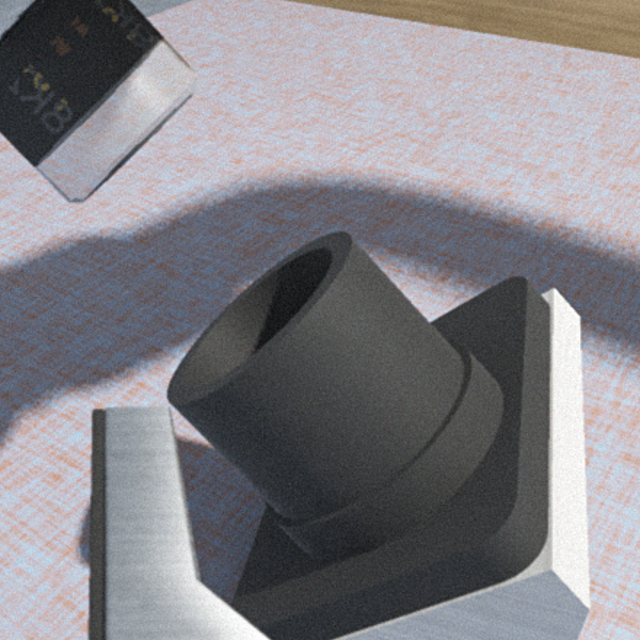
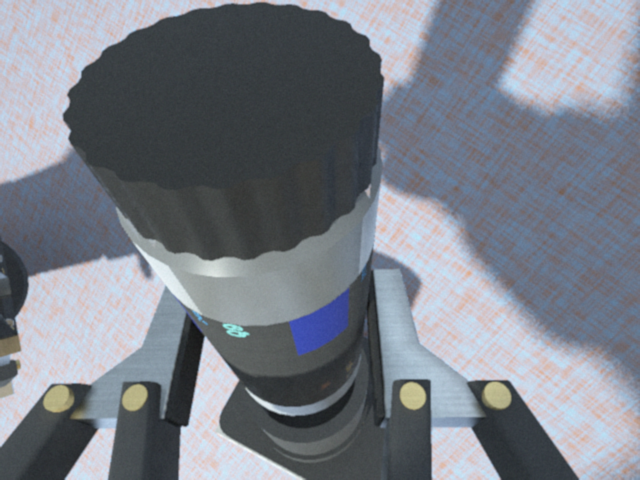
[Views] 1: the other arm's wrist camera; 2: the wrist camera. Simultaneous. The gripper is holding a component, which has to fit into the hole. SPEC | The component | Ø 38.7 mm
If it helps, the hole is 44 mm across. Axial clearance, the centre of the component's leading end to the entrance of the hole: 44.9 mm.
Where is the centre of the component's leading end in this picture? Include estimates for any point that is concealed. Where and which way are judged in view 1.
(138, 146)
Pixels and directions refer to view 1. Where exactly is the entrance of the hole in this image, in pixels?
(254, 316)
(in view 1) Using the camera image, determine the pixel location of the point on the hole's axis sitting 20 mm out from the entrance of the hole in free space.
(193, 252)
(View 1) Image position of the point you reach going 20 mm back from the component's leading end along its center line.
(73, 77)
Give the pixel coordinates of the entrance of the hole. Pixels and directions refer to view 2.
(304, 371)
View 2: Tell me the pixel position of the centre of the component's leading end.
(299, 350)
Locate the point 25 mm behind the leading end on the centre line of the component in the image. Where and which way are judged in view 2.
(290, 318)
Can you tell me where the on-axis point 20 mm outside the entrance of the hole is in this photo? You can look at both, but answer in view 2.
(299, 355)
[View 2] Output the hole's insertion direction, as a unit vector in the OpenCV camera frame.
[0.05, 0.58, 0.81]
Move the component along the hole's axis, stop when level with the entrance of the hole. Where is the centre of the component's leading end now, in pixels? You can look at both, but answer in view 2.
(309, 388)
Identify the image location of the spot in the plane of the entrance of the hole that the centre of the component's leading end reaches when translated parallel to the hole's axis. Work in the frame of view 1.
(277, 293)
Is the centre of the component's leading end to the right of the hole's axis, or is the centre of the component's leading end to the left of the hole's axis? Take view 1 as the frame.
right
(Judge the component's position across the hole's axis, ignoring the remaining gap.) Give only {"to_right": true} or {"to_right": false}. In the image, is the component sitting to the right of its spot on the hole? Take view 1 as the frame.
{"to_right": true}
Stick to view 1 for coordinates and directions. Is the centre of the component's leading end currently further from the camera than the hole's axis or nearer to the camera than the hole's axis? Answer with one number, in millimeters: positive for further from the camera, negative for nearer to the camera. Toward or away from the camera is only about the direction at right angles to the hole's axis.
1.5
